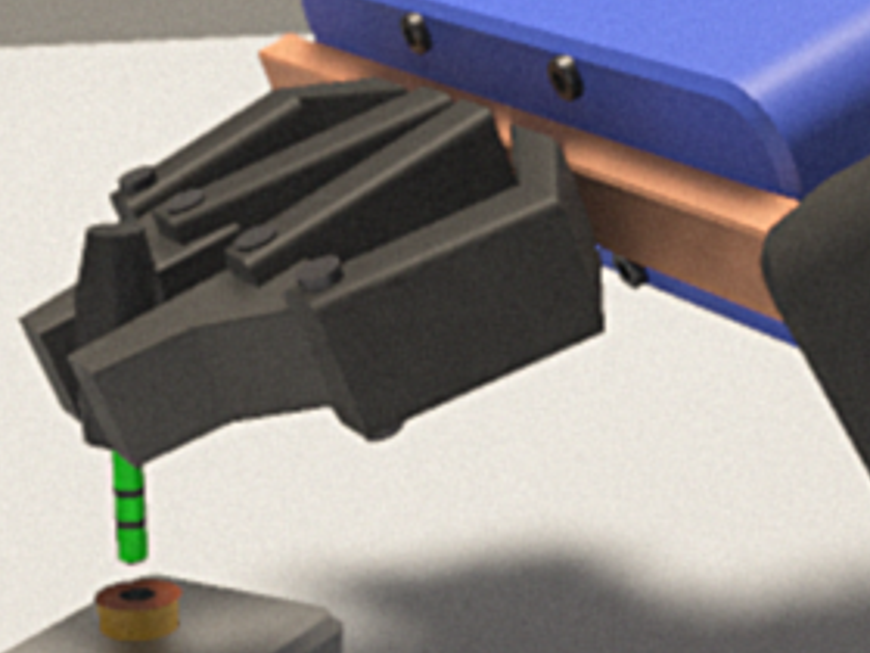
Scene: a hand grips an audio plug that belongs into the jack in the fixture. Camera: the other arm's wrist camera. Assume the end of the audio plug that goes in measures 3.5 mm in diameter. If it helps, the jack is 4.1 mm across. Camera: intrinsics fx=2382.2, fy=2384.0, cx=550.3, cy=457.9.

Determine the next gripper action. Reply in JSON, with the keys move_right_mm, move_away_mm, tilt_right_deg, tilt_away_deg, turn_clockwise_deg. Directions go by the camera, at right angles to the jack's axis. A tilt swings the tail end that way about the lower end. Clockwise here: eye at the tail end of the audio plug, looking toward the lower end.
{"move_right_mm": 0.2, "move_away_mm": 0.1, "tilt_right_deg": 0, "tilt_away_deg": 0, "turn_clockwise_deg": 0}
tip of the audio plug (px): (133, 561)
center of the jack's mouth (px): (137, 595)
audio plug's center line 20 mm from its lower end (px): (123, 382)
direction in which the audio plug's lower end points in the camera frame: [0.00, 0.95, 0.32]
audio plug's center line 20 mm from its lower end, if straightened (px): (123, 382)
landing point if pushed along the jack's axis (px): (135, 595)
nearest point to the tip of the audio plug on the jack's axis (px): (135, 560)
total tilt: 0 degrees
